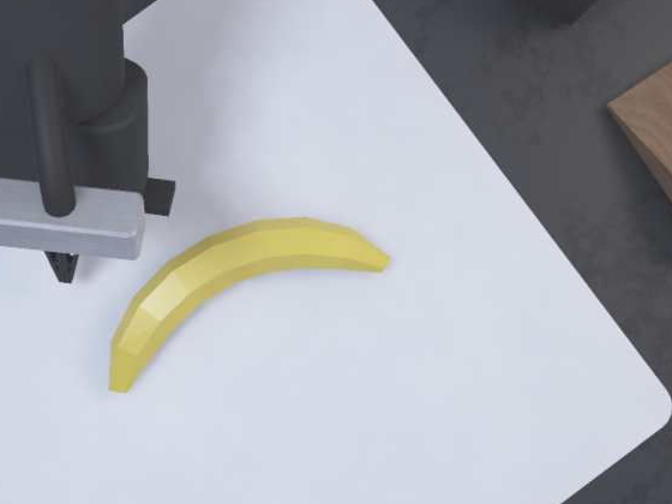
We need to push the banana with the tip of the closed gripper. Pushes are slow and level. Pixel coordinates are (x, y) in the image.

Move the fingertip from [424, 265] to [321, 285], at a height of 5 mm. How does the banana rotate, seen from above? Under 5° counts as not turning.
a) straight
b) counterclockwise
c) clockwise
a
